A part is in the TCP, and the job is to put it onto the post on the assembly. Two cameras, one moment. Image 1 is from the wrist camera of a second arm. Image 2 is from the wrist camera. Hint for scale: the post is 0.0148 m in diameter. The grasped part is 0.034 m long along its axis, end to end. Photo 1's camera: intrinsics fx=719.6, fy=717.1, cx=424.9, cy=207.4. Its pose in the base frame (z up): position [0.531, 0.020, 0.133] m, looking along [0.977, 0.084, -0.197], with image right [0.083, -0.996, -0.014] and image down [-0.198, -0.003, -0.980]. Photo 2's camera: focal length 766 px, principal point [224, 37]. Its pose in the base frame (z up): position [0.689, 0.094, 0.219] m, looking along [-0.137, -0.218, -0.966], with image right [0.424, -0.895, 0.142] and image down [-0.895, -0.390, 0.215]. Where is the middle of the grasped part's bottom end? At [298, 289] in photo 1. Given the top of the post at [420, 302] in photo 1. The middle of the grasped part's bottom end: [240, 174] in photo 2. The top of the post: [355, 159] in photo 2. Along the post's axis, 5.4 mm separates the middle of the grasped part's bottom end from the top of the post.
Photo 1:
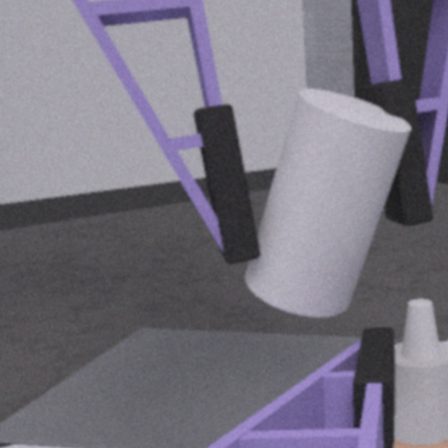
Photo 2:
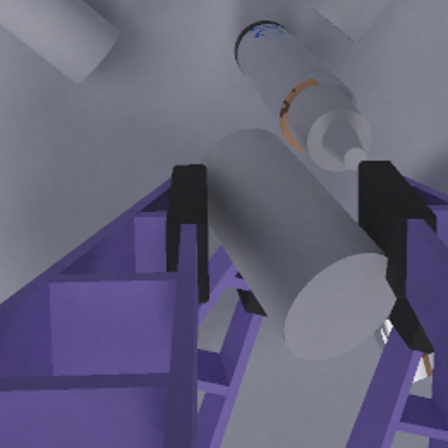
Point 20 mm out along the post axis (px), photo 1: [418, 198]
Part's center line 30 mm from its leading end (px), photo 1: [348, 131]
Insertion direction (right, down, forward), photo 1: [0.01, 0.98, 0.20]
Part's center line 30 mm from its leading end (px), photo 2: [329, 289]
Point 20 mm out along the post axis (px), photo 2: [393, 204]
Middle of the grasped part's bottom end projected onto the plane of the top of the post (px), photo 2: [235, 162]
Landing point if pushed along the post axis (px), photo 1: [299, 318]
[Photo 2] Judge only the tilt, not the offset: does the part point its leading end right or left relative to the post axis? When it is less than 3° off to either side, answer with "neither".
Left
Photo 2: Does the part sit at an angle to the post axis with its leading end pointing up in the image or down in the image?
Up
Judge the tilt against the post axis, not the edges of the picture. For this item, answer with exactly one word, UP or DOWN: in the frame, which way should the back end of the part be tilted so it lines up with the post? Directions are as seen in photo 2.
UP
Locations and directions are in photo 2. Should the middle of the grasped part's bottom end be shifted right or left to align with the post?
Right
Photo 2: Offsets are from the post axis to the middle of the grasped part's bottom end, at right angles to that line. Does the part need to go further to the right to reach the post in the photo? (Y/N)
Y
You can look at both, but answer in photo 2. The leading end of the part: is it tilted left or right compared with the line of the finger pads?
Left
